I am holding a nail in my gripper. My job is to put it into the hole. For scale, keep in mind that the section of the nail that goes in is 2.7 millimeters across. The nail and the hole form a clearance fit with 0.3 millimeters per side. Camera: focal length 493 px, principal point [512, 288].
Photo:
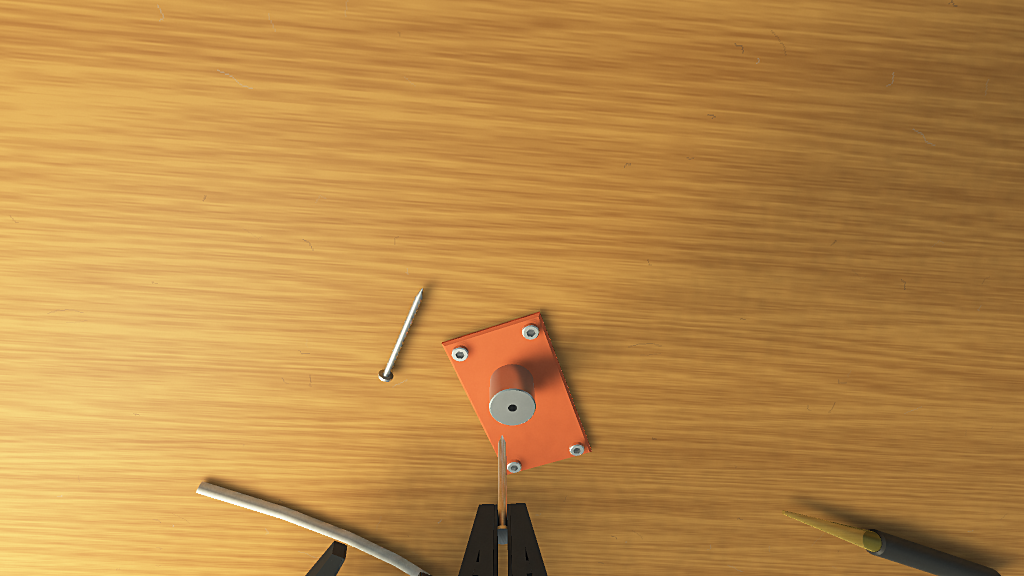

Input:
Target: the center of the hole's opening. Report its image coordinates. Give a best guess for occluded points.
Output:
[512, 408]
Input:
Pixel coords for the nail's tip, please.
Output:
[502, 435]
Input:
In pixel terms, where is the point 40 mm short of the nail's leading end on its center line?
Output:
[502, 530]
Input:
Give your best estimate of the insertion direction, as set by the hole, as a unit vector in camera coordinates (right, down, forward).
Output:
[-0.02, -0.44, 0.90]
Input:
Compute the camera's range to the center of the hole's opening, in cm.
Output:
18.6 cm
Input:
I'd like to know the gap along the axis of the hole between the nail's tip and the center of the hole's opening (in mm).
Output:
10.3 mm
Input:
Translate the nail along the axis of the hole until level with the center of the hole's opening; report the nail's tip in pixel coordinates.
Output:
[502, 415]
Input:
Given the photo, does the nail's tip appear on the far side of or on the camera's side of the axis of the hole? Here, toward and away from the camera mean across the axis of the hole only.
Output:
Far side
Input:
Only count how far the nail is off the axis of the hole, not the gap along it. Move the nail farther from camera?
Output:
No
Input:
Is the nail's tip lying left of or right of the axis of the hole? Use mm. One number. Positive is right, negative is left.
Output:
-4.0
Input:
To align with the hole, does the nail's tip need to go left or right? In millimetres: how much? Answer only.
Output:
Right, 4.0 mm
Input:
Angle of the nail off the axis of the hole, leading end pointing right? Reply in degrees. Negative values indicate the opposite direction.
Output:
0
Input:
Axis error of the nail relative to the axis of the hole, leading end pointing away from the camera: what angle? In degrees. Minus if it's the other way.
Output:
+4
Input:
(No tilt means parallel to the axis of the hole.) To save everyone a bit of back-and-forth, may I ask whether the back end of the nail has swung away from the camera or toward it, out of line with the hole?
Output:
Toward
